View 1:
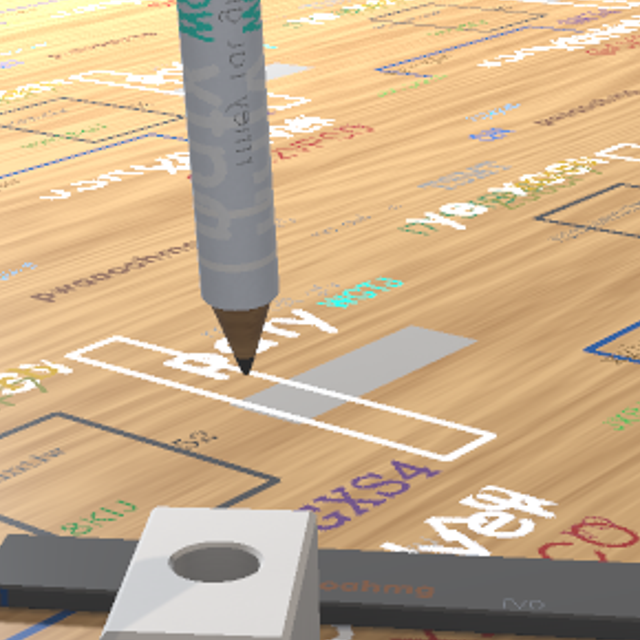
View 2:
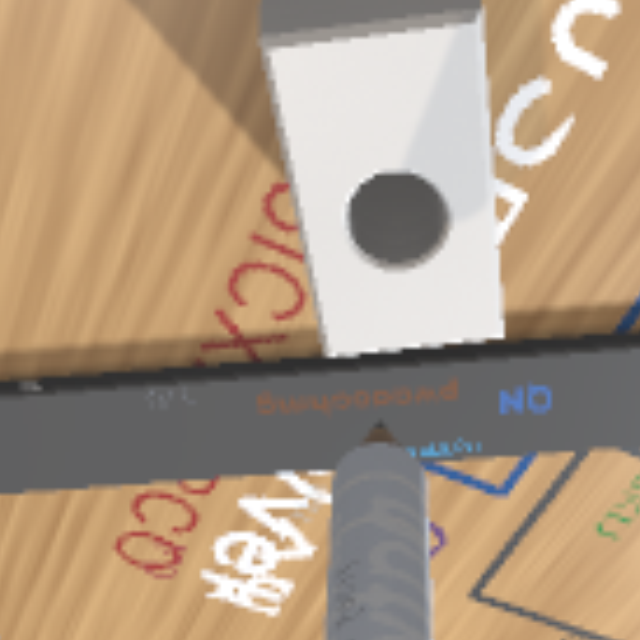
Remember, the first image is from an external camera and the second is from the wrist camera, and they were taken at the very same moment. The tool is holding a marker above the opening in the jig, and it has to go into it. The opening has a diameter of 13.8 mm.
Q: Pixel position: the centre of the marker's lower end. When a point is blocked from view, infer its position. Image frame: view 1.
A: (246, 372)
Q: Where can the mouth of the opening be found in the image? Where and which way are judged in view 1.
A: (216, 561)
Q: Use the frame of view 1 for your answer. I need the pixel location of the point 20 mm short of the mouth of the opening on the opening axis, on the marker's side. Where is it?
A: (211, 442)
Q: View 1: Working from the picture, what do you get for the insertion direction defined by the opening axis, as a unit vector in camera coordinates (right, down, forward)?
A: [0.05, 0.97, 0.26]
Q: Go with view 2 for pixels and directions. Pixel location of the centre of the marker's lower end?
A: (380, 425)
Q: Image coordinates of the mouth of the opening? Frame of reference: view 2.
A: (396, 221)
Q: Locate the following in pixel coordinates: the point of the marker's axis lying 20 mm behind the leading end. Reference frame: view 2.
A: (379, 509)
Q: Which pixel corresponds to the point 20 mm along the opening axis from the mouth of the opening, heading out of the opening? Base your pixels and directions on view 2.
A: (399, 315)
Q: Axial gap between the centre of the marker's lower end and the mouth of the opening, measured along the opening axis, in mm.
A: 27.4 mm
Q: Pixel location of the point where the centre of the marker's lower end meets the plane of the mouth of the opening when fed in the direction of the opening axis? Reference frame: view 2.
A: (377, 296)
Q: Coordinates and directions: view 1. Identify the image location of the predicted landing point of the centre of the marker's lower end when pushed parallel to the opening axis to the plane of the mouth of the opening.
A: (251, 532)
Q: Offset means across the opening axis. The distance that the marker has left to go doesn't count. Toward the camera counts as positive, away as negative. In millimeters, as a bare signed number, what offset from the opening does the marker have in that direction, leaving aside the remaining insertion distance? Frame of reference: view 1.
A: -10.6
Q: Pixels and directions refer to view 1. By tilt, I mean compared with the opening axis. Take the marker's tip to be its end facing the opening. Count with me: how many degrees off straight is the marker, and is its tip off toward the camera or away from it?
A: 11 degrees, away from the camera.
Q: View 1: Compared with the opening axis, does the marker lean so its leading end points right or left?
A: Right
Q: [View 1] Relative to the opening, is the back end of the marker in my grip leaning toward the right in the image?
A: No
